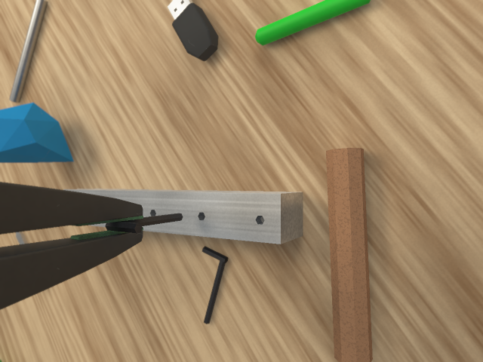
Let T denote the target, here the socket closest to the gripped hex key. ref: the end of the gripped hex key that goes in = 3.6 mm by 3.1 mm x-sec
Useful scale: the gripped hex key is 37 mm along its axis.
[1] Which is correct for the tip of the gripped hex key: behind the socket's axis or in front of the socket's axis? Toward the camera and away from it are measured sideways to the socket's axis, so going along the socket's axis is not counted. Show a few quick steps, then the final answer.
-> Tip at (180, 216), socket at (201, 216)
Gap along the axis ≈ 7.6 mm
Pushed straight in, it lands at (191, 215)
Its miss has a component of 10.0 px away from the viewer
Scale that way ≈ 1.8 px/mm
Offset = 10.0 / 1.8 = 5.6 mm
Answer: Behind

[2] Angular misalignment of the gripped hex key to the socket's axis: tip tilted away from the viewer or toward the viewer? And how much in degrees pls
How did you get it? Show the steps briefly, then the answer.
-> Tip at (180, 216)
30 mm back along its center line: (124, 224)
If it were straight, that would be at (124, 224)
The difference has a component of 0.0 px toward the viewer
At about 1.96 px/mm, that's 0.0 / 1.96 = 0.0 mm
Its tail end leans asin(0.0 / 30) = 0° that way
Answer: 0°

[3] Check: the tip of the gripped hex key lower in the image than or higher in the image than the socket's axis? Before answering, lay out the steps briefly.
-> Tip at (180, 216), socket at (201, 216)
Gap along the axis ≈ 7.6 mm
Pushed straight in, it lands at (191, 215)
Its miss has a component of 2.5 px toward the top of the picture
Scale that way ≈ 2.27 px/mm
Offset = 2.5 / 2.27 = 1.1 mm
Answer: Higher

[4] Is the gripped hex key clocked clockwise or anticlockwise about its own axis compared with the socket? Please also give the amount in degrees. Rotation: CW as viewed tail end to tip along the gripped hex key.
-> Unclear from this view: somewhere between 13° clockwise and 23° anticlockwise. A closer look or another angle would help.

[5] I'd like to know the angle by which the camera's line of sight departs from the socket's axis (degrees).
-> 37°

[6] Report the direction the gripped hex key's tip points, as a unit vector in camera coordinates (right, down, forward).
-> [0.51, 0.00, 0.86]

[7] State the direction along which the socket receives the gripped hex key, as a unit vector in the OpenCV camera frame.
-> [0.51, 0.00, 0.86]

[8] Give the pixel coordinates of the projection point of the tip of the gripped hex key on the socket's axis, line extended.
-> (190, 217)

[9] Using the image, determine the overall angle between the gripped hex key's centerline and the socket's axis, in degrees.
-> 0°
